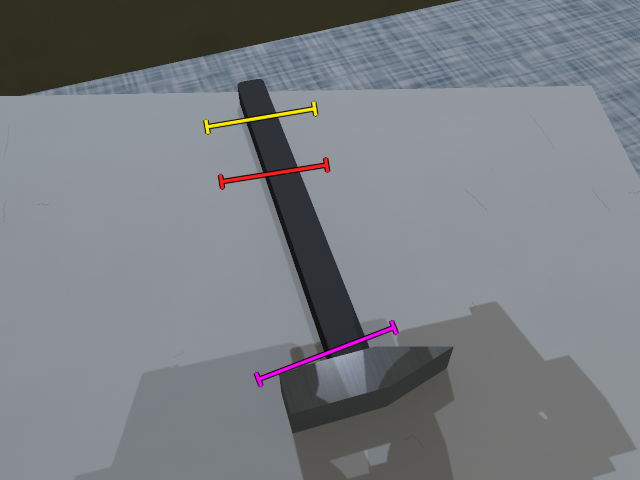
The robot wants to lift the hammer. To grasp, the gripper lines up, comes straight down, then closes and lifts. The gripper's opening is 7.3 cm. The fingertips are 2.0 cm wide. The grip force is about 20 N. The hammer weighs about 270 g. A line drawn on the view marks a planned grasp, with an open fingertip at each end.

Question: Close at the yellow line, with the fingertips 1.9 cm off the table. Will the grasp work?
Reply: No
